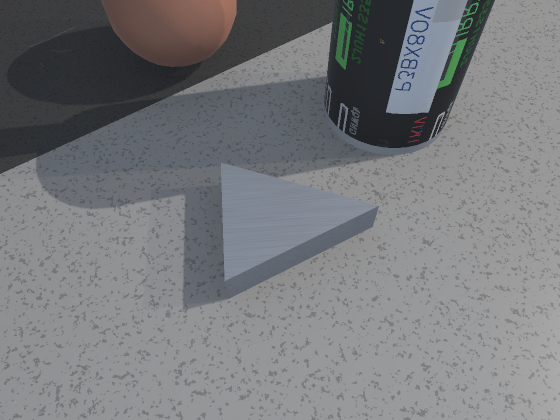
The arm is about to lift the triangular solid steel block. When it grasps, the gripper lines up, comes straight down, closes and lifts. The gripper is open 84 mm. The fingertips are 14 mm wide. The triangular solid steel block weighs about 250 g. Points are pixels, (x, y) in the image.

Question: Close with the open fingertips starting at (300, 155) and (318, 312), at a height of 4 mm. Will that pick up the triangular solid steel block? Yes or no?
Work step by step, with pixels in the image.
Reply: Way in: clear.
The fingers overlap it by 12 mm from their tips.
Width at the pads: 32 mm
Once gripped, the pads press on it about 25° from head-on.
Weight: about 250 g
Center of mass: (275, 223), 14 mm horizontally from the middle of where it's gripped
The pads can hold that.
Answer: Yes
